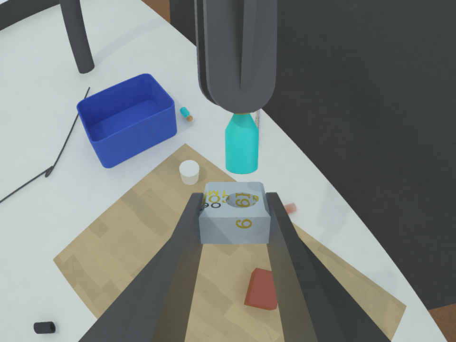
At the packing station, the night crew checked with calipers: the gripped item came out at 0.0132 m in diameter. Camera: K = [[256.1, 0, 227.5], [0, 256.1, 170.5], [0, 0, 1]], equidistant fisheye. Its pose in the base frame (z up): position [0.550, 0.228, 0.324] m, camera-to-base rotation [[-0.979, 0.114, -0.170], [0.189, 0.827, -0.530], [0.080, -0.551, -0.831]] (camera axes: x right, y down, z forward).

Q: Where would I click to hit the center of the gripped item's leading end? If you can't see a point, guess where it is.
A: (241, 168)

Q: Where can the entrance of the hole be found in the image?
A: (241, 199)

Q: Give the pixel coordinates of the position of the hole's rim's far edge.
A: (241, 192)

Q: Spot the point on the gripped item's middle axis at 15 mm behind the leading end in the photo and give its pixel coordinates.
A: (241, 132)

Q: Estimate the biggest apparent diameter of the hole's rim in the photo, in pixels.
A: 31

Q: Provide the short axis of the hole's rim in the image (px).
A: 15

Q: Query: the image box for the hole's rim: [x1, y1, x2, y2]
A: [225, 192, 256, 207]

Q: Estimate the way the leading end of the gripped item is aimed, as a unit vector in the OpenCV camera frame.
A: [0.01, 0.92, 0.39]

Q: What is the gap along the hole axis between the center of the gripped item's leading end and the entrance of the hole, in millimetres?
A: 14.7

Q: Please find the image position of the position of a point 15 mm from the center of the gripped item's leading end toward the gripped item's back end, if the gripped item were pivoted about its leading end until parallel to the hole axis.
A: (241, 132)

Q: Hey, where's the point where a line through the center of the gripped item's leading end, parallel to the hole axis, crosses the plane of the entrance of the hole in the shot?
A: (241, 199)

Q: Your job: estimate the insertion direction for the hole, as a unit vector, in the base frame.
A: [0.02, 0.56, -0.83]

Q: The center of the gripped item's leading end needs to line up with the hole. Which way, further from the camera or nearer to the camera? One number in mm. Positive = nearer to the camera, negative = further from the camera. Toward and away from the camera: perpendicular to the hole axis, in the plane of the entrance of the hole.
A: 0.0

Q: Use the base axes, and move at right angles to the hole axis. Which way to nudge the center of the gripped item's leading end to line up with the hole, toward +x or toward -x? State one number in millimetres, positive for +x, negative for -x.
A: 0.1

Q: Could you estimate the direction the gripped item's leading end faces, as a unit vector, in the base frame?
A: [0.02, 0.55, -0.83]

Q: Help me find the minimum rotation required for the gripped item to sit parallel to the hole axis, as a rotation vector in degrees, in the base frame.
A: [0, 0, 0]

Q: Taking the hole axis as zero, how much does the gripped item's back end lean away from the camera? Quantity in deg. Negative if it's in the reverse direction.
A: 0
